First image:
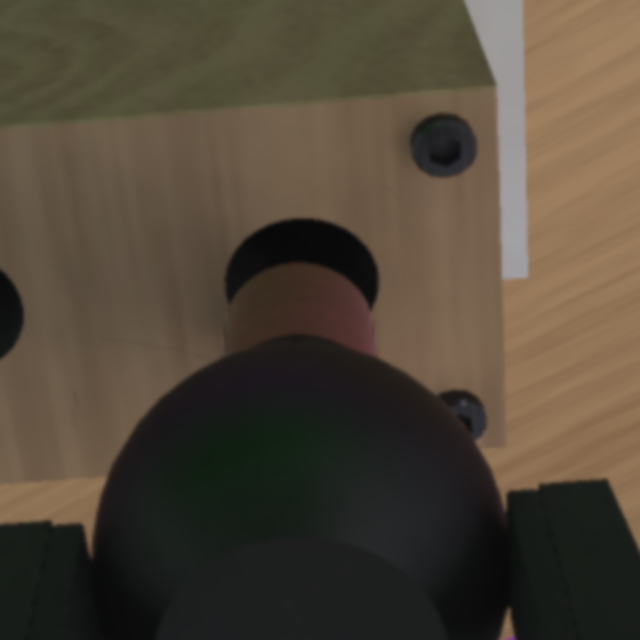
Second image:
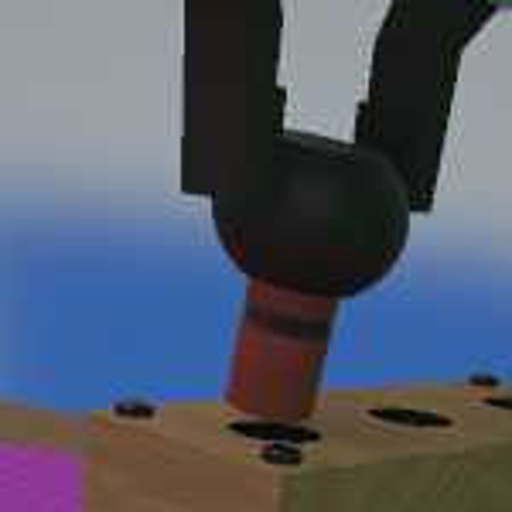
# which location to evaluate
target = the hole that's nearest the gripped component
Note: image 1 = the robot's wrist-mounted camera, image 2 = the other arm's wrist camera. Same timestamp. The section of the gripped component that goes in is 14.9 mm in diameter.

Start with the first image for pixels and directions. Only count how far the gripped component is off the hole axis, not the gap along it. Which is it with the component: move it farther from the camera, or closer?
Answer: Move it closer to the camera, 2.7 mm.
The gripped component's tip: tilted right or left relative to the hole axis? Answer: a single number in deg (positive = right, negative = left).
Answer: 1
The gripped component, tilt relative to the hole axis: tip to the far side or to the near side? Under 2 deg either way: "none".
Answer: far side
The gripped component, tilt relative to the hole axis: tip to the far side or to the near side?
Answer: far side
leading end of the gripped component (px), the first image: [299, 327]
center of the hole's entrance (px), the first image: [301, 283]
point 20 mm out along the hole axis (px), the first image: [307, 429]
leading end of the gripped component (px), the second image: [268, 407]
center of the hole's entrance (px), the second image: [275, 431]
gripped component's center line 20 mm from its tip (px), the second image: [295, 284]
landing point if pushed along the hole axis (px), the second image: [265, 427]
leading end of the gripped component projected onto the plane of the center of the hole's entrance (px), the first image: [298, 305]
